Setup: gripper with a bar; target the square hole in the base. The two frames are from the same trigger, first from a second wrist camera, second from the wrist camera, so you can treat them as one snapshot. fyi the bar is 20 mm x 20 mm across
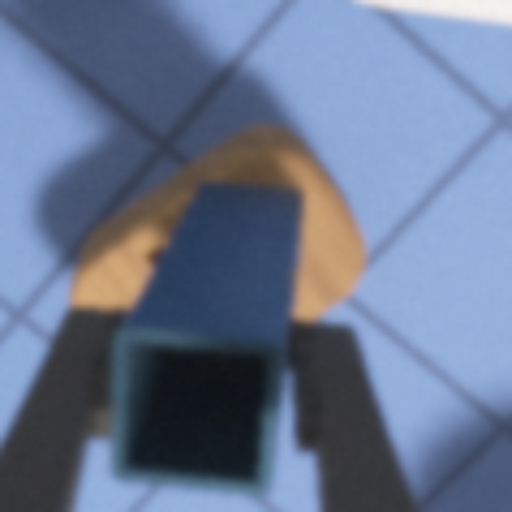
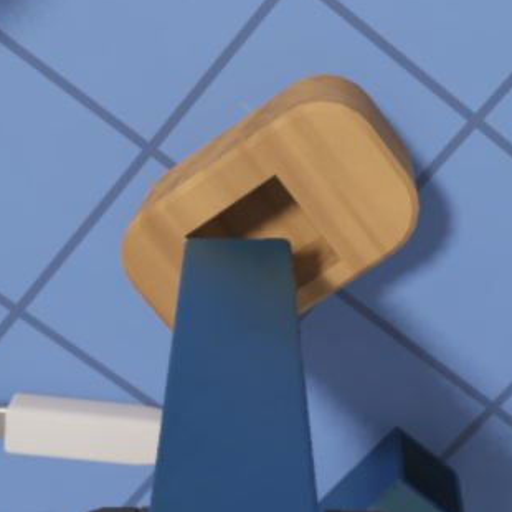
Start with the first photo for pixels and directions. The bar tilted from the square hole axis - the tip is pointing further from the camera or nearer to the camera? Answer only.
further

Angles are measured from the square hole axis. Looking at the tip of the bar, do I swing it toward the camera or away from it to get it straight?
Toward

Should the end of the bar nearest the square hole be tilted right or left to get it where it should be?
left

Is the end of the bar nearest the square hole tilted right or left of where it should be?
right

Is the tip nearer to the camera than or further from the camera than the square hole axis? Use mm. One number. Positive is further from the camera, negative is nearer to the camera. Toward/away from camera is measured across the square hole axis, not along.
-6.6
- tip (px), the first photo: x=249, y=236
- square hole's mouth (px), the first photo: x=221, y=268
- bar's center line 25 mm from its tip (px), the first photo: x=237, y=273
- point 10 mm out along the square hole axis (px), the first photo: x=222, y=286
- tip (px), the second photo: x=237, y=285
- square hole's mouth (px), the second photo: x=263, y=248
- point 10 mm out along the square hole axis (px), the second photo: x=258, y=271
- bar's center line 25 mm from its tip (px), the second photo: x=236, y=358
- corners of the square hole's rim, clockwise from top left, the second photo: x=184, y=236, x=275, y=174, x=342, y=260, x=252, y=319
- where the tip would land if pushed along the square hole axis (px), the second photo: x=238, y=282
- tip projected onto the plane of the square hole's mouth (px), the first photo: x=248, y=233
